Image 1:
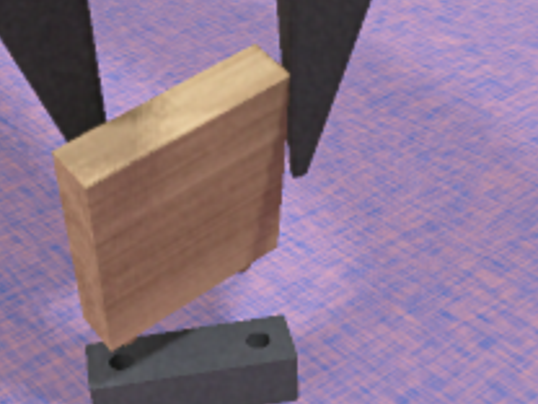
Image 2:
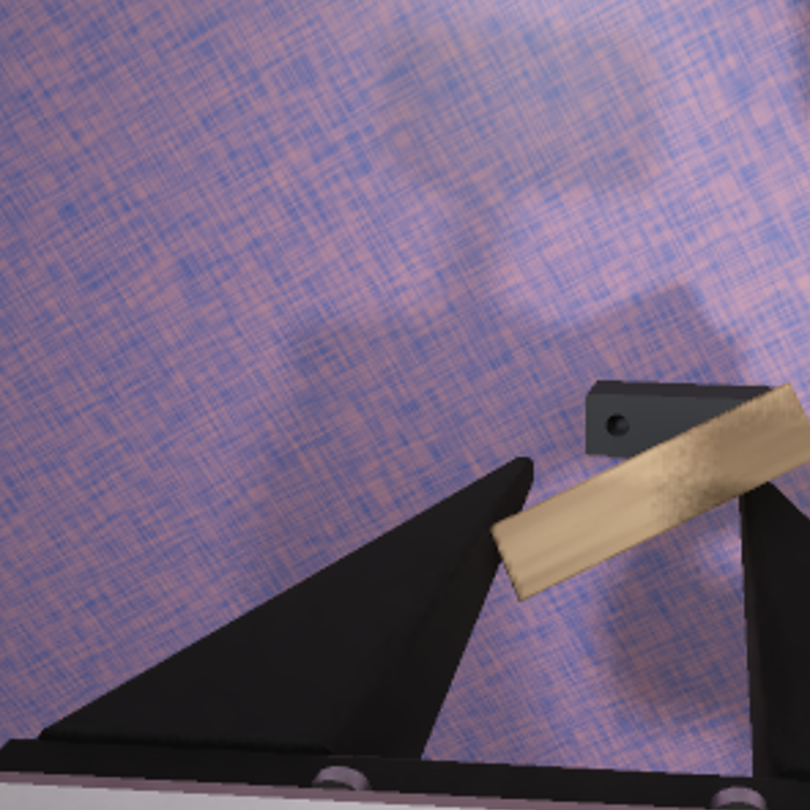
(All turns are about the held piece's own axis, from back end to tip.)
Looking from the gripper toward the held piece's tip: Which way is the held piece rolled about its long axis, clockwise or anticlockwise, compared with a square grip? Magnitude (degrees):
anticlockwise, 28 degrees
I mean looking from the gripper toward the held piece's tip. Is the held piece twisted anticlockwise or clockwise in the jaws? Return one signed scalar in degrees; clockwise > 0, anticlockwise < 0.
-28
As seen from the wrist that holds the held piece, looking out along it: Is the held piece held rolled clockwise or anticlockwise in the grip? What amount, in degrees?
anticlockwise, 28 degrees
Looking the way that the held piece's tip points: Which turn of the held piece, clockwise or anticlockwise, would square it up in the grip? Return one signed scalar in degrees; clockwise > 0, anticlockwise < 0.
+28
